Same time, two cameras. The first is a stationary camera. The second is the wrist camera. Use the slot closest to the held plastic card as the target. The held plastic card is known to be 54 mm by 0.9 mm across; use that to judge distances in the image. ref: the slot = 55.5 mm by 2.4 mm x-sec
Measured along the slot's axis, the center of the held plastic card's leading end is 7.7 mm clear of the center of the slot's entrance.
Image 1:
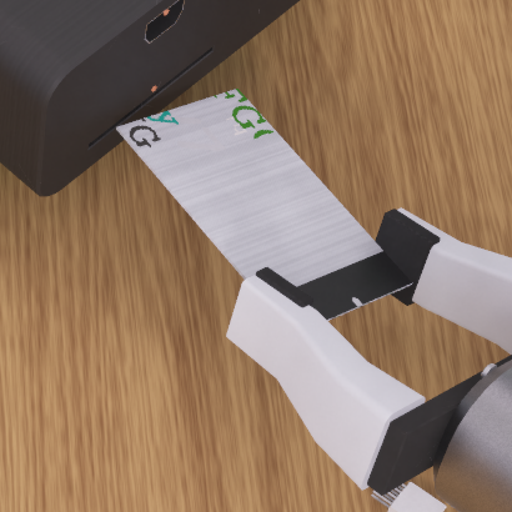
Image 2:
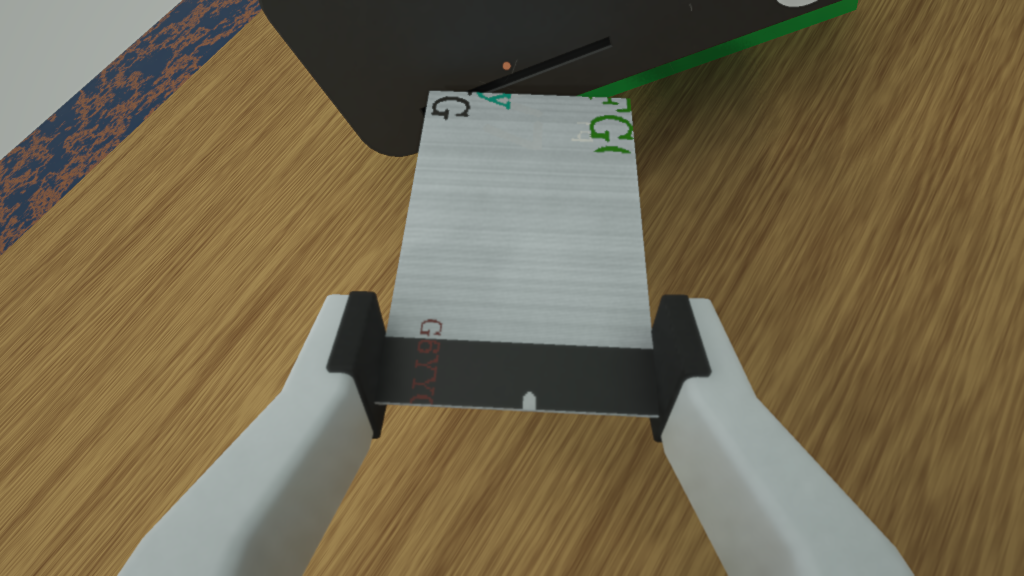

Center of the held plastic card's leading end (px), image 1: [177, 107]
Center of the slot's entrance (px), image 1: [152, 97]
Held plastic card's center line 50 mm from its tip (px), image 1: [278, 222]
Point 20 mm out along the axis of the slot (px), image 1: [199, 134]
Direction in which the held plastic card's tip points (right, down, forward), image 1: [-0.55, -0.75, 0.38]
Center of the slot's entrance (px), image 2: [512, 78]
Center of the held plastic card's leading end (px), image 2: [529, 95]
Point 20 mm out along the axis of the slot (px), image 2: [518, 125]
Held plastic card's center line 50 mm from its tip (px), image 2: [522, 251]
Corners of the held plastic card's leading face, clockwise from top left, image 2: [434, 90], [624, 97], [624, 100], [435, 93]
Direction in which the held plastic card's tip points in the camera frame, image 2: [0.05, -0.87, 0.48]
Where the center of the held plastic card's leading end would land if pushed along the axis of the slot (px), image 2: [526, 78]
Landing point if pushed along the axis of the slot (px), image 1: [160, 93]
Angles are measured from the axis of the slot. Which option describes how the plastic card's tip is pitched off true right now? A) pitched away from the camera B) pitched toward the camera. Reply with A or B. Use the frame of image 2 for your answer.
B
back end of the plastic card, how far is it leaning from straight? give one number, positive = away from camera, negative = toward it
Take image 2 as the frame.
+5°
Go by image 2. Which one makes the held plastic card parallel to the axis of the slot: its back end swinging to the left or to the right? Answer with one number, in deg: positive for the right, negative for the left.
8
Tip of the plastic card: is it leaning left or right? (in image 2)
Right.
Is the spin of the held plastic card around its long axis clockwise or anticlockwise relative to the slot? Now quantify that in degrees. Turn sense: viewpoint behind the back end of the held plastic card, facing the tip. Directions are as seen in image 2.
Clockwise, 20 degrees
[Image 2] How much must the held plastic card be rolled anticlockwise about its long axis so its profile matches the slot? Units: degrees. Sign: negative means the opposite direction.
20
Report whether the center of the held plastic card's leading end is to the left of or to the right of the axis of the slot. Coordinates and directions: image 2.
Right
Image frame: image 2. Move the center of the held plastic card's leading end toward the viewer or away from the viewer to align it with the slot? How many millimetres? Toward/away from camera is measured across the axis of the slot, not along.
Toward, 1 mm
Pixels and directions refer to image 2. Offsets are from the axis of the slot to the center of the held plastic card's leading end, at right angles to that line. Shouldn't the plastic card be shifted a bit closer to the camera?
Yes
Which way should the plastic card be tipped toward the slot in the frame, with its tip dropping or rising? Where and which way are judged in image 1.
dropping
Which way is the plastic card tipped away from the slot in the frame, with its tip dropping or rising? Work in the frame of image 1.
rising
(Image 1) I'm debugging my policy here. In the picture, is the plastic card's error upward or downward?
Upward
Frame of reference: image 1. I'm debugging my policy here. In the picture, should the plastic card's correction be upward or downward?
Downward
